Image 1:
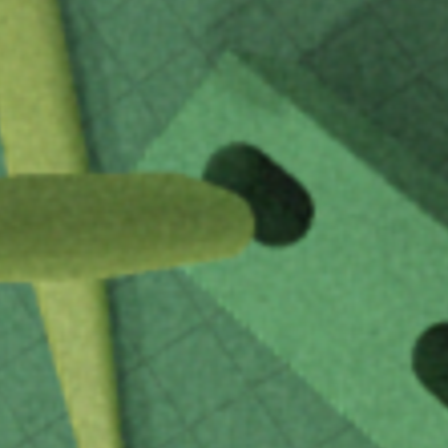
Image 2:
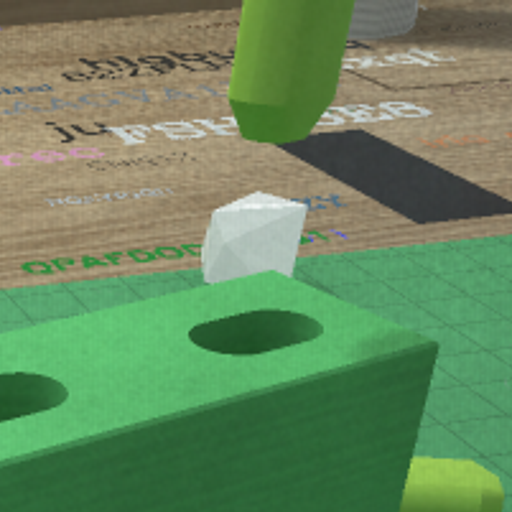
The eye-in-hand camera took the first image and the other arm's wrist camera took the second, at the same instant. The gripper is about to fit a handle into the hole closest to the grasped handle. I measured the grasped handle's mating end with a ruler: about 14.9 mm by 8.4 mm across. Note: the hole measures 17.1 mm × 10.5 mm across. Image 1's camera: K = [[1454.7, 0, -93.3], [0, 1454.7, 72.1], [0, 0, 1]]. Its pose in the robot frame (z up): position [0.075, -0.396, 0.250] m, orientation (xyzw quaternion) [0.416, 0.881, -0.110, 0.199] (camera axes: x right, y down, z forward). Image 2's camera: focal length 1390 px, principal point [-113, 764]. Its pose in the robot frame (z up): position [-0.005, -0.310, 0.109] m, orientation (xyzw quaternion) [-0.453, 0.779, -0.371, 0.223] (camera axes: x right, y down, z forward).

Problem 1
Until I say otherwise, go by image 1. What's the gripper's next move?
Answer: Tilt the handle's back end 6° right, pivoting on its leading end. Turn it 21° clockwise, as seen from its back end. Shift the handle 1.4 mm right and 1.5 mm up in the image. Then guide it straight in.
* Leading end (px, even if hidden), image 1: [208, 213]
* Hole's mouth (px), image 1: [257, 194]
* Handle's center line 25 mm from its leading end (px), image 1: [128, 220]
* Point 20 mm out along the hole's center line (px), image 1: [221, 202]
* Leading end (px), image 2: [273, 137]
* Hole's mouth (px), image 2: [256, 331]
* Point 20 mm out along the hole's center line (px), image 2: [284, 151]
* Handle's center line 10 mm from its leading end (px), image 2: [293, 34]
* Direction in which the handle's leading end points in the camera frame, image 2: [-0.05, 0.83, 0.55]
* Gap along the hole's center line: 20.9 mm
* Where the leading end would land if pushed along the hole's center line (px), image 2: [245, 325]
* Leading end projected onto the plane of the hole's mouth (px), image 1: [247, 205]
